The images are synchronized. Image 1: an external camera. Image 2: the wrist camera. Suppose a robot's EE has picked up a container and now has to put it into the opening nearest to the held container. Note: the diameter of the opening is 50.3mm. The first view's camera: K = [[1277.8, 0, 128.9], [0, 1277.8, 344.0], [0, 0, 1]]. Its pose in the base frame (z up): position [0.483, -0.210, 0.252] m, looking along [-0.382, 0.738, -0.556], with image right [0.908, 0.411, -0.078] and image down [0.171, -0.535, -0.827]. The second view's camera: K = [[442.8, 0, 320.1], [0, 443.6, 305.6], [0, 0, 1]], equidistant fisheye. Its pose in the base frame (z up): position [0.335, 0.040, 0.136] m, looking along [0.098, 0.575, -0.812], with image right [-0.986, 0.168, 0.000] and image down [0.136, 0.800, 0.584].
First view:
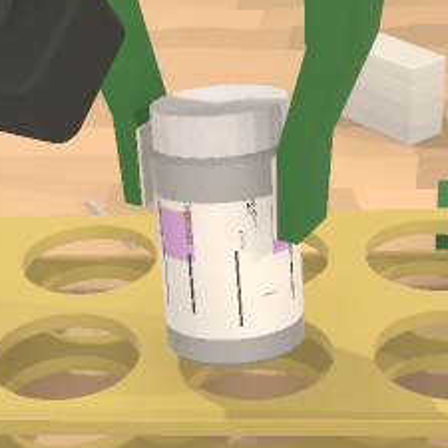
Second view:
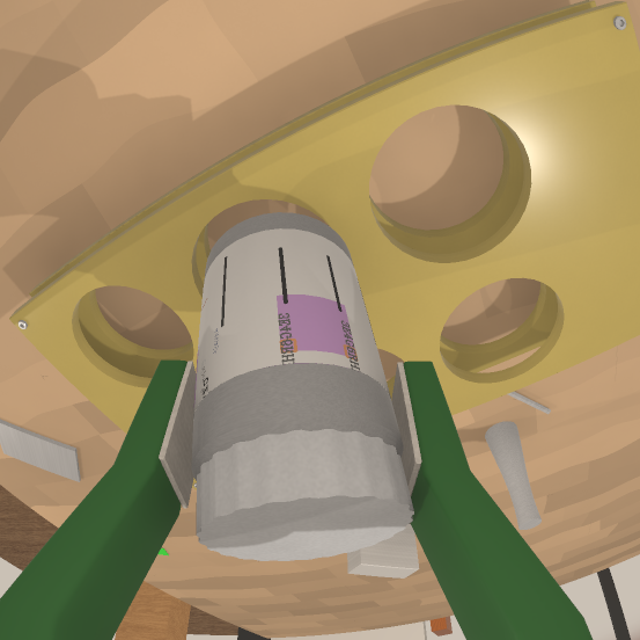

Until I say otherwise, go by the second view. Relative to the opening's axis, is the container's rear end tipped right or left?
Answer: right
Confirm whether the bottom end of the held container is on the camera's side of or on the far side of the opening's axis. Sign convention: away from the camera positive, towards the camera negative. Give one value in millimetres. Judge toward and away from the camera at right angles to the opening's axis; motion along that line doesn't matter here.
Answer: -5.5
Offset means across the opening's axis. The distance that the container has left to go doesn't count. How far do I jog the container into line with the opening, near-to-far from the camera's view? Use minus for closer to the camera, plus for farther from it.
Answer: +5.5 mm
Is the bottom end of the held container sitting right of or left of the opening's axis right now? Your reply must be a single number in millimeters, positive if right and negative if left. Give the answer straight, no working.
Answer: 2.9
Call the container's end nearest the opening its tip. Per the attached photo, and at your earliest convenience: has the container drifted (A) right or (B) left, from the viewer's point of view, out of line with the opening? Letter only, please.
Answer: A
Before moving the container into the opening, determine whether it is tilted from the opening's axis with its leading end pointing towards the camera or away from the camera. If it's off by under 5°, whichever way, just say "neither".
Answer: towards
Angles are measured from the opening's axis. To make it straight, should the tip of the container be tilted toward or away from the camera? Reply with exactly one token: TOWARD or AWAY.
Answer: AWAY
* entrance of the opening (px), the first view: x=255, y=353
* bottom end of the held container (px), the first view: x=236, y=341
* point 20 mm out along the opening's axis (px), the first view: x=253, y=301
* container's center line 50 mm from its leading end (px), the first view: x=225, y=190
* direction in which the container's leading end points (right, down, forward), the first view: [0.10, 0.92, 0.39]
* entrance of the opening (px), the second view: x=268, y=273
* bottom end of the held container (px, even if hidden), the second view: x=278, y=271
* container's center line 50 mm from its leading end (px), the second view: x=293, y=415
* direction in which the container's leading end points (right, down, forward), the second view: [-0.13, -0.69, 0.71]
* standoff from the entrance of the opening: 6.5 mm
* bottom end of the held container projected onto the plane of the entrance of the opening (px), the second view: x=280, y=260
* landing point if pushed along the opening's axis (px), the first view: x=237, y=358
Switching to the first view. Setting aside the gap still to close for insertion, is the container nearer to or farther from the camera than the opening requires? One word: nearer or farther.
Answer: nearer
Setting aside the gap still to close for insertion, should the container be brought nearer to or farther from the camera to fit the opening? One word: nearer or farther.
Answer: farther
